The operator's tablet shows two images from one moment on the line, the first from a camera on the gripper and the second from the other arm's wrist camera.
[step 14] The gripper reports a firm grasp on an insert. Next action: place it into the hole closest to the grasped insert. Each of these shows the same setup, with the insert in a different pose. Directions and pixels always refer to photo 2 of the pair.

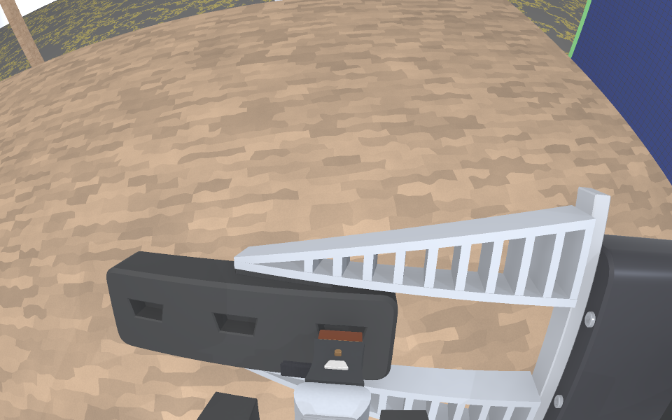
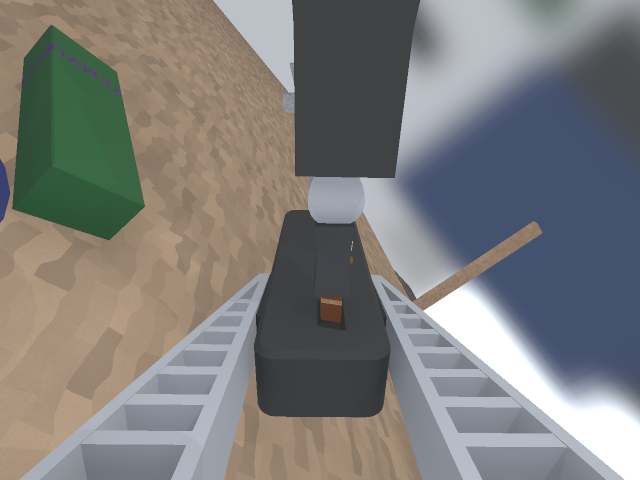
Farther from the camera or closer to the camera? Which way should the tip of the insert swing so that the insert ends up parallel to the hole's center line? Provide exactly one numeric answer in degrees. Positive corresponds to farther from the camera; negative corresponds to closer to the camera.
0
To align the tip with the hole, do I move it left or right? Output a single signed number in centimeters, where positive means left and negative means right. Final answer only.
0.0

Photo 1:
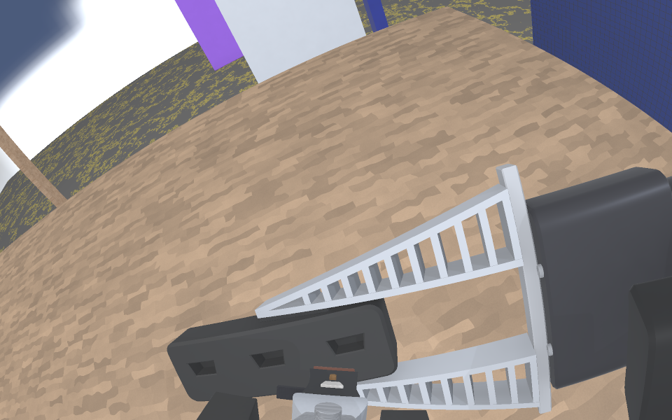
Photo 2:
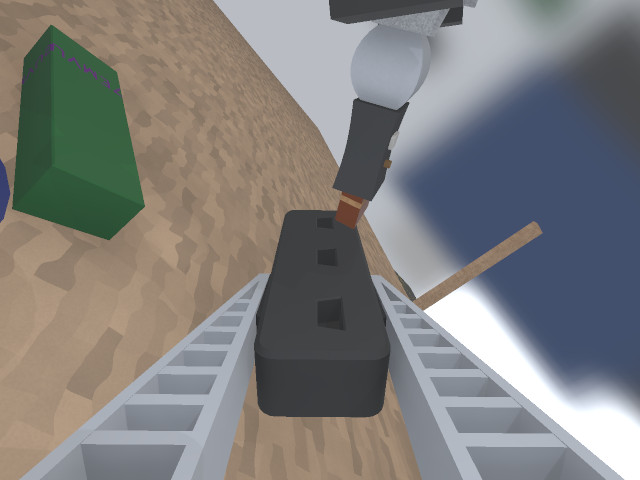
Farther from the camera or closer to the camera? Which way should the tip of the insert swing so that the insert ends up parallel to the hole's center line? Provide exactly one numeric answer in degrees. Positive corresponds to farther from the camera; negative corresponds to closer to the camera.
-9
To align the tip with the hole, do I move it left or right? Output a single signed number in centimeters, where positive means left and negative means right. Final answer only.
0.4

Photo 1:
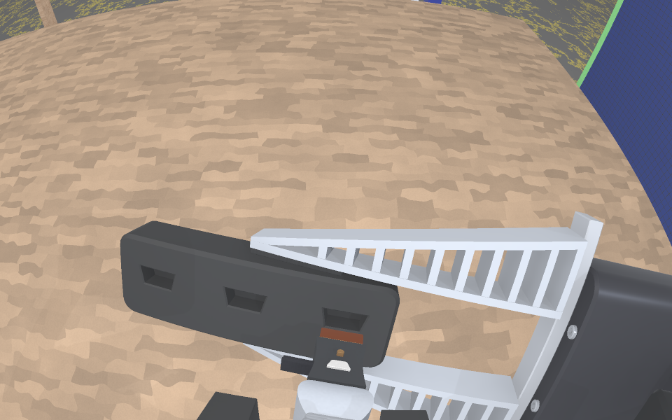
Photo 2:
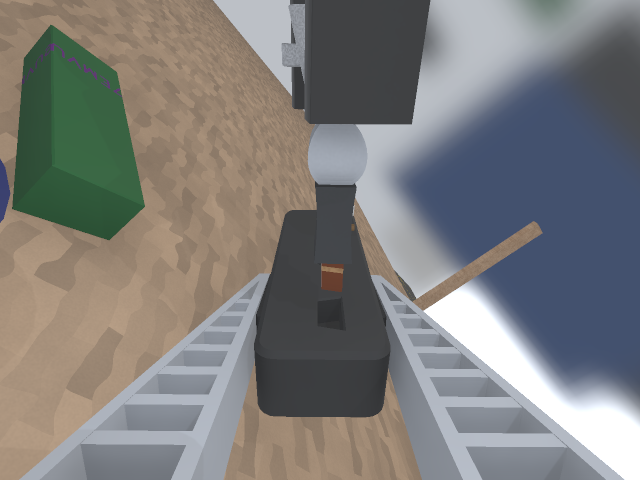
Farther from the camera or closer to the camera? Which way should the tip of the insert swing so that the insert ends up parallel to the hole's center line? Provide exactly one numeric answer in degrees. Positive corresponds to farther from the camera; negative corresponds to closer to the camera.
0
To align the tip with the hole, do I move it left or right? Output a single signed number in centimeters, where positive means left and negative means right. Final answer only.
0.0

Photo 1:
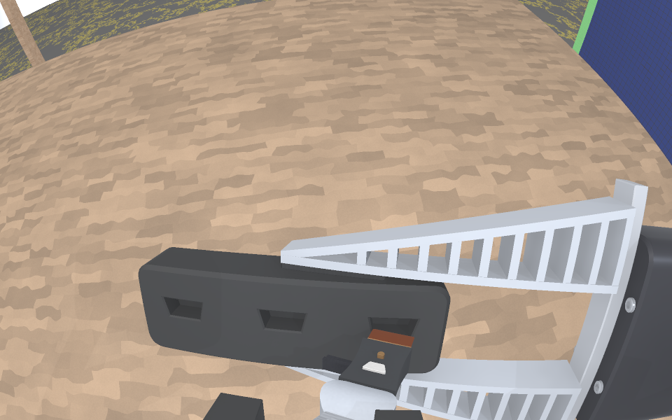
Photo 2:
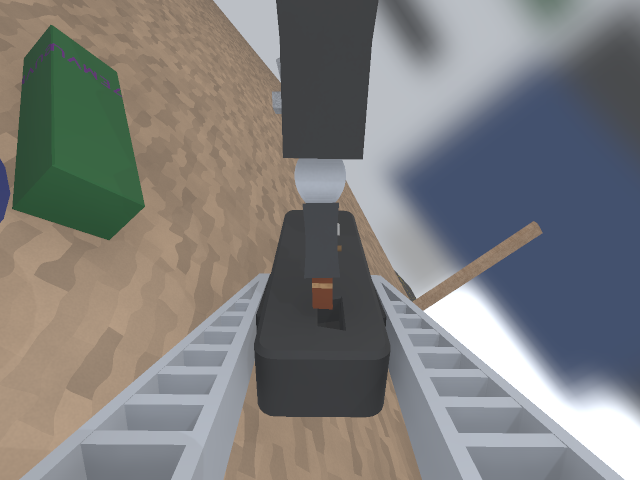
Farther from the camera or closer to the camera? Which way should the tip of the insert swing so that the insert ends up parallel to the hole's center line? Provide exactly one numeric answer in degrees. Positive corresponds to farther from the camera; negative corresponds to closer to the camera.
18
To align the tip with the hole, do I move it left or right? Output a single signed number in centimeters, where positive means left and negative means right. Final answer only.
-0.2

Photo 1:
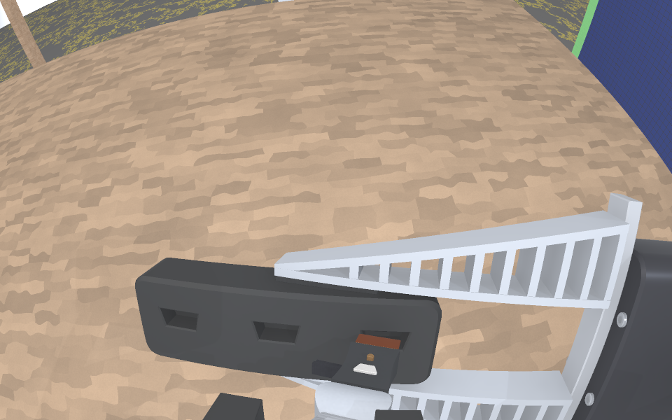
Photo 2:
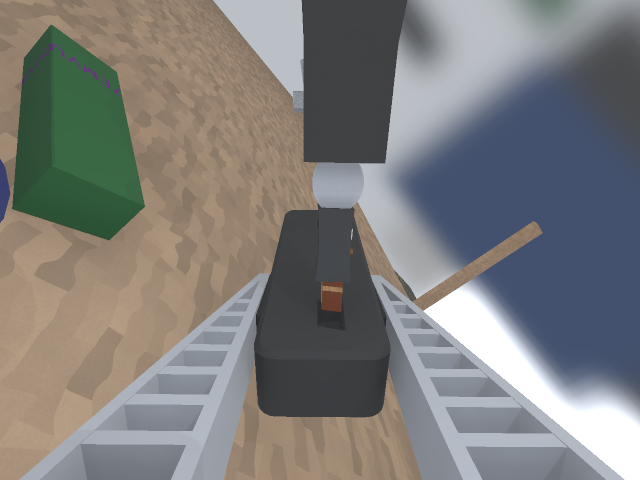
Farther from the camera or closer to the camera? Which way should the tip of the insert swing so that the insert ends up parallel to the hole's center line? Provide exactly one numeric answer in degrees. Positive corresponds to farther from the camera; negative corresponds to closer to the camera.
13
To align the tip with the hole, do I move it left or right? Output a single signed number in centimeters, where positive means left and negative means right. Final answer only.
0.0
